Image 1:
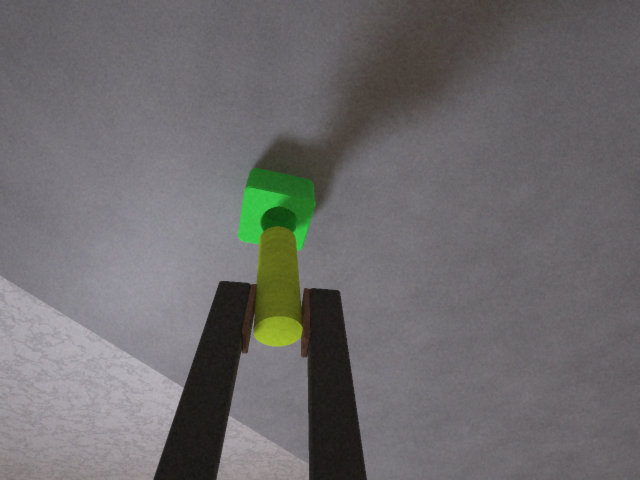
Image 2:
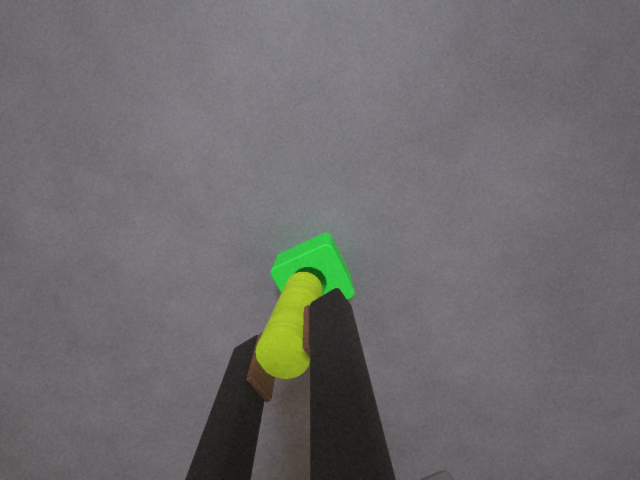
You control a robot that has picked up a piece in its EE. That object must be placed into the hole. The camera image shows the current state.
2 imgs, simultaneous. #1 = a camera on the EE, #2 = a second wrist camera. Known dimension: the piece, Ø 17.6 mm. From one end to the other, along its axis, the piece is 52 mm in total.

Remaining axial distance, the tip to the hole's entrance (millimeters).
11.7 mm

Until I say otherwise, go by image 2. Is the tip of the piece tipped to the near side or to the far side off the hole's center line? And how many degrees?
Far side, 0.6 degrees

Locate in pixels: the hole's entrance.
[308, 284]

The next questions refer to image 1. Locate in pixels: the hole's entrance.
[279, 223]

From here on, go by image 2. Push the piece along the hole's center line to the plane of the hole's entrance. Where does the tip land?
[305, 279]

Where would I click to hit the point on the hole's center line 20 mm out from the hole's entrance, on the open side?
[306, 302]

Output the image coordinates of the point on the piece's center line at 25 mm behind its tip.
[295, 314]

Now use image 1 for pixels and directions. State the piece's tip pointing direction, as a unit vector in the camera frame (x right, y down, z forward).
[-0.07, -0.64, 0.77]

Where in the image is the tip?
[277, 241]

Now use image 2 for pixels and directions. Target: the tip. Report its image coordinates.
[303, 289]

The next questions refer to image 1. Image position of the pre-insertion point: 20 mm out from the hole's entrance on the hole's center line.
[277, 246]

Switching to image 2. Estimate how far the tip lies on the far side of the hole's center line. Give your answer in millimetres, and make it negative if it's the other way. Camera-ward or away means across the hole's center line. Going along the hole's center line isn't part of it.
-2.5

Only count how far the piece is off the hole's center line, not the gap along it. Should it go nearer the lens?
No

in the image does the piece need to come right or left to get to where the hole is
right

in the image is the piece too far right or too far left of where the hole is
too far left

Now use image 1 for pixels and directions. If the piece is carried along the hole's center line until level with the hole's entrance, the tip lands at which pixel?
[278, 228]

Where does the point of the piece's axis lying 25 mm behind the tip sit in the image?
[278, 278]

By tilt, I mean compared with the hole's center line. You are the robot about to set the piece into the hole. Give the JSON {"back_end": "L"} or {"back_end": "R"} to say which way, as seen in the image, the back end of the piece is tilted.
{"back_end": "R"}

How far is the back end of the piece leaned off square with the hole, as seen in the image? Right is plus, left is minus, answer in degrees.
2.8°
